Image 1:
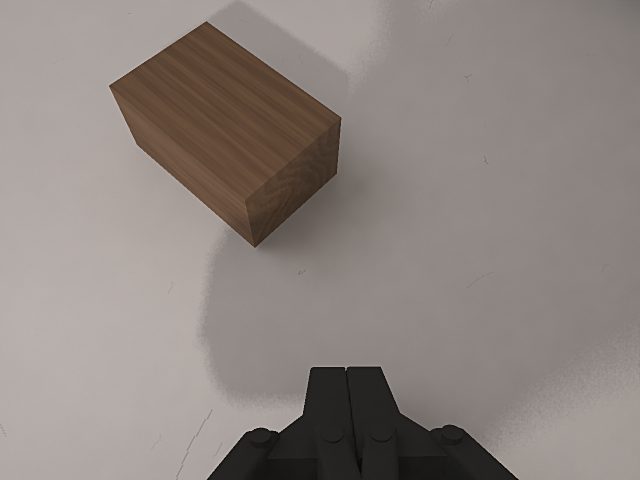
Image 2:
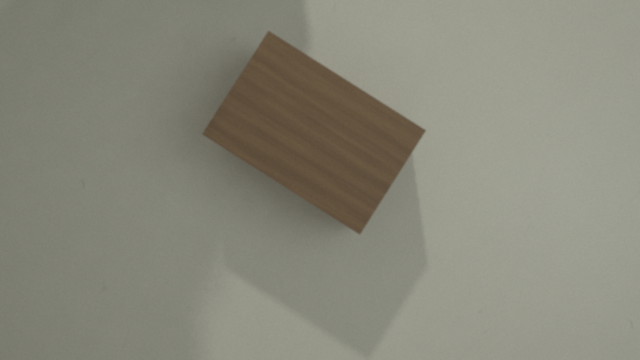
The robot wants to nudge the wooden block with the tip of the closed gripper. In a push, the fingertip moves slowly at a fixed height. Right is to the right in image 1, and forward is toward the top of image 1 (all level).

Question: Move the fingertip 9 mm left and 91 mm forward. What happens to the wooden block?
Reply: It slides, and turns counterclockwise by about 20° (seen from above).

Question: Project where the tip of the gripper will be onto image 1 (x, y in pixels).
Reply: [314, 131]

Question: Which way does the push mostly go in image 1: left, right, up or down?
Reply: up

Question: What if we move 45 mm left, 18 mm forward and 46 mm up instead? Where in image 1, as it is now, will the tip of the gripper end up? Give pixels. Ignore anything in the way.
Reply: [141, 264]

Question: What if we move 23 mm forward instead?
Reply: [343, 317]

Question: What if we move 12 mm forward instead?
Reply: [344, 353]

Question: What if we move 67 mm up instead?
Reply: [371, 317]
